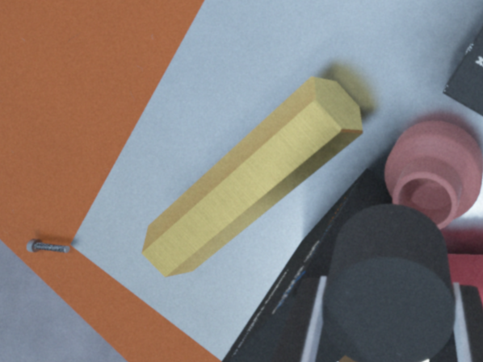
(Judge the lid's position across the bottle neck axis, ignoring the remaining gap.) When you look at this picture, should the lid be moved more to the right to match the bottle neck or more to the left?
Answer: right
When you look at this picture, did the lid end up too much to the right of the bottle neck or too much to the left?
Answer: left
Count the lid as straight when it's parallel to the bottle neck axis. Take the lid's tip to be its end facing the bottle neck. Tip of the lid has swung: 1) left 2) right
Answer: 1
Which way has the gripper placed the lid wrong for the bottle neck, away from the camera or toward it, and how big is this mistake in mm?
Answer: Toward the camera, 14 mm.
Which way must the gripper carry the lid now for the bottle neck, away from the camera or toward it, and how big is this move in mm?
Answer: Away from the camera, 14 mm.
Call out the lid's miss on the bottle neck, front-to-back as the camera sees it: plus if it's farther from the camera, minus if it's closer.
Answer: -14 mm
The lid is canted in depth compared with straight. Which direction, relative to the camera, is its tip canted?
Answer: Away from the camera
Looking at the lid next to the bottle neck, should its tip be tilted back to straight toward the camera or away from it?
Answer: Its tip should be tilted back toward the camera.
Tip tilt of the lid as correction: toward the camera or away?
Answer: As correction, the tip should be tilted 5° toward the camera.
